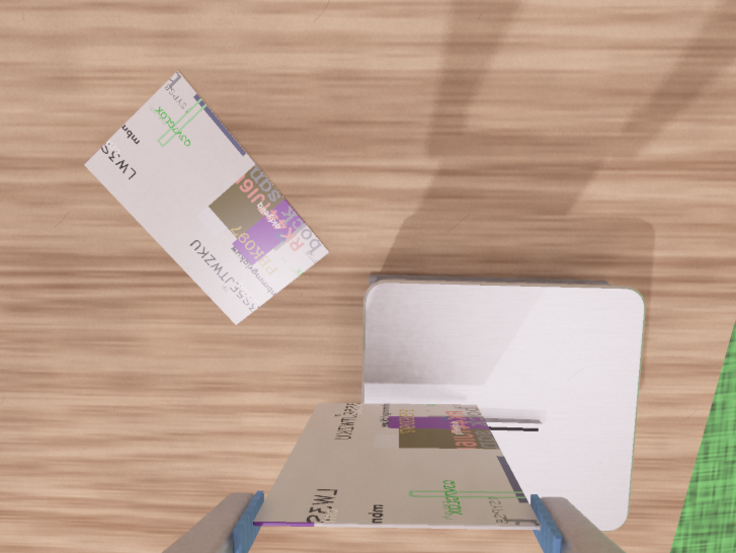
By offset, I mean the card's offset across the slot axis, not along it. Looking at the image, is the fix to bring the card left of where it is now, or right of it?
The fix is to bring it right.
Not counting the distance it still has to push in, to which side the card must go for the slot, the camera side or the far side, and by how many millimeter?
To the far side, 12.4 mm.
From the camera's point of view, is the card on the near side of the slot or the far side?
The near side.
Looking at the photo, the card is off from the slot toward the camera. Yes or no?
Yes
